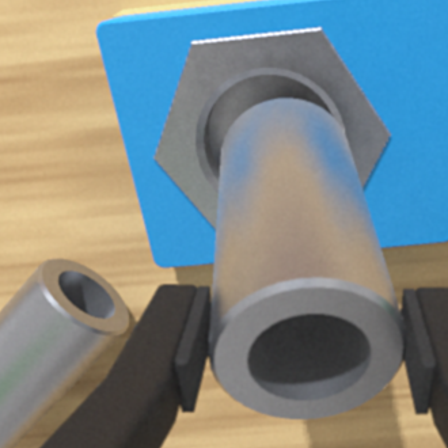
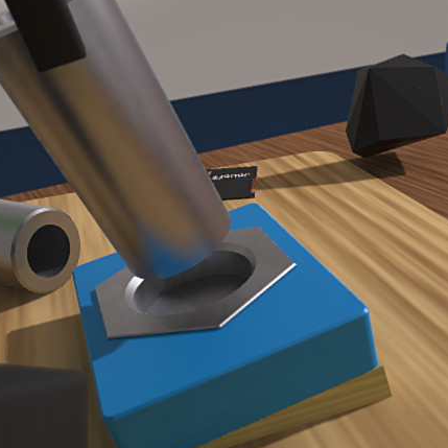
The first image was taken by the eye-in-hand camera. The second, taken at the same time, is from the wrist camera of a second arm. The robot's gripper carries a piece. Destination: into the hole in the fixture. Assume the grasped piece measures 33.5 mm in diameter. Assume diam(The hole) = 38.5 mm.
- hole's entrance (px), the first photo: (271, 146)
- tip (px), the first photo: (285, 160)
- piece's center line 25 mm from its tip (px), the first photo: (292, 212)
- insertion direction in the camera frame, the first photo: [-0.01, -0.47, 0.88]
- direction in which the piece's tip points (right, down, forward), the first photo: [-0.09, -0.63, 0.77]
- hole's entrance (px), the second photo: (190, 275)
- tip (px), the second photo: (179, 240)
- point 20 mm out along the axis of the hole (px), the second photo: (170, 218)
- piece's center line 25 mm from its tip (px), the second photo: (136, 170)
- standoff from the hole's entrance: 14 mm
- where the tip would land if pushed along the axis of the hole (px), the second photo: (193, 282)
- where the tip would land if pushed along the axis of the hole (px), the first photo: (287, 145)
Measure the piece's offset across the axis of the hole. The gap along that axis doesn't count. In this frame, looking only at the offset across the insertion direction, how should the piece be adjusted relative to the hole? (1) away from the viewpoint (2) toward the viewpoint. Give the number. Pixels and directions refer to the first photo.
1
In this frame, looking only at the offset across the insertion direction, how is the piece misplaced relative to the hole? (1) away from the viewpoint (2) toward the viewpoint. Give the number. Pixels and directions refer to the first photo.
2
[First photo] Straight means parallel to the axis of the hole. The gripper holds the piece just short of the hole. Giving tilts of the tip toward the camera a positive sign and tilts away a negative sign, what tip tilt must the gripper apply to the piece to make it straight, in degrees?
-10°
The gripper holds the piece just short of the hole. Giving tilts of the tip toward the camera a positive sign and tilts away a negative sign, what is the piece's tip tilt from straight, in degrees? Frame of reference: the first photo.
+10°
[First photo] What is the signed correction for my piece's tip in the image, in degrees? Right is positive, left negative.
7°
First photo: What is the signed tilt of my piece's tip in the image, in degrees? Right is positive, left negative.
-7°
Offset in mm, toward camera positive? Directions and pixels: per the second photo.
5 mm
